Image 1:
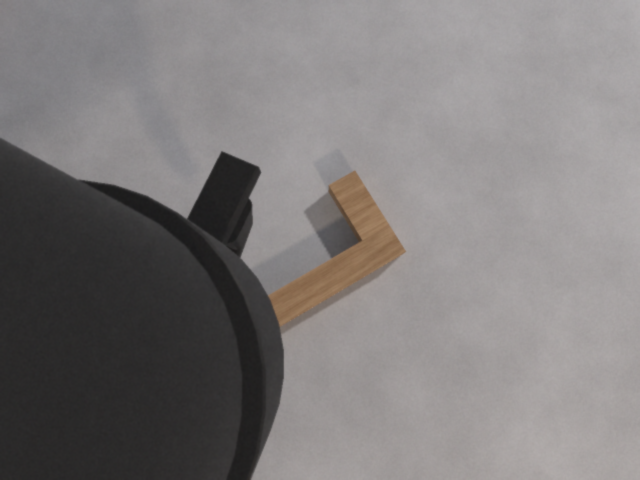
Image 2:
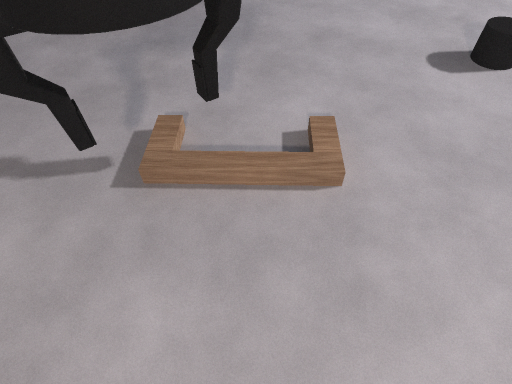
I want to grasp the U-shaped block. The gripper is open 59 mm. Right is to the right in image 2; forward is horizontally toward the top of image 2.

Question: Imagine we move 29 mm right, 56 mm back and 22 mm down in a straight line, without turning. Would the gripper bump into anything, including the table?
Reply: No
